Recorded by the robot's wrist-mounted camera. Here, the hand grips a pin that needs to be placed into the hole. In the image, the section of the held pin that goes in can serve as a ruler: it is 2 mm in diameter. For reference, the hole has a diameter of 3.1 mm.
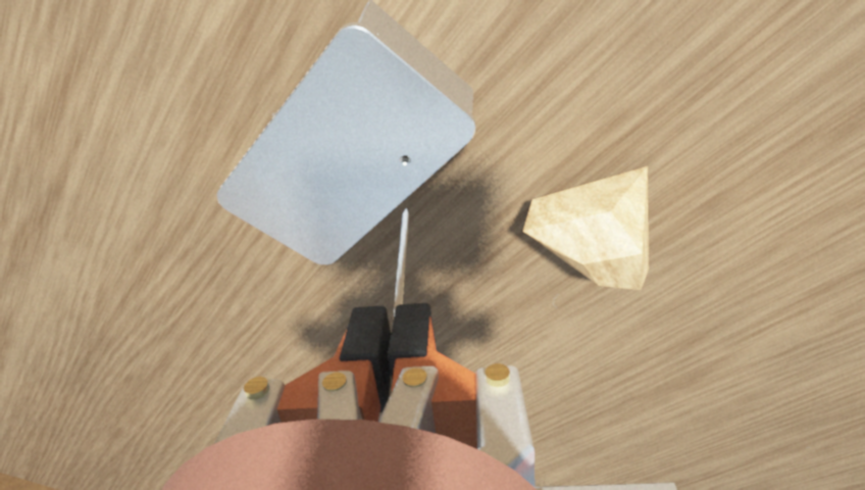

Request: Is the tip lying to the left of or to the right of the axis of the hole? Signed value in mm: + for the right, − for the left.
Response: +3

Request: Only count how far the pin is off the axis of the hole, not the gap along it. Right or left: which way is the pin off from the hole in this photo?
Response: It's off to the right.

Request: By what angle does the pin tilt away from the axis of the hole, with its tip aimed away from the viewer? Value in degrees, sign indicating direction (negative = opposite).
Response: +1

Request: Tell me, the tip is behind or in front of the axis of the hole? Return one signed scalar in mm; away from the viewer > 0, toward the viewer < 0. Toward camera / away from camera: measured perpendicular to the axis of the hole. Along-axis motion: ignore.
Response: -1

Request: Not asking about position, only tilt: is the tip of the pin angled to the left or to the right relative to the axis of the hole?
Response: left

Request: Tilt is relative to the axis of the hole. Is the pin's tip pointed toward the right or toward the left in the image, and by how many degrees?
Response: Toward the left, 3°

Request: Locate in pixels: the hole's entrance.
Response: (405, 159)

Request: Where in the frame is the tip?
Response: (406, 209)

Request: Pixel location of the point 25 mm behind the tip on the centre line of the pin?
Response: (401, 269)

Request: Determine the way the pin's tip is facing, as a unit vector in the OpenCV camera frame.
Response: [0.02, -0.68, 0.73]

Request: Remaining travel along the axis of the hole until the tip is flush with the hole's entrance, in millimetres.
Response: 26 mm

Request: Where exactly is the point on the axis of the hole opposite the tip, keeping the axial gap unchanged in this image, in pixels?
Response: (395, 210)

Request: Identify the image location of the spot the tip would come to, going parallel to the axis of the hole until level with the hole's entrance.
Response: (415, 158)
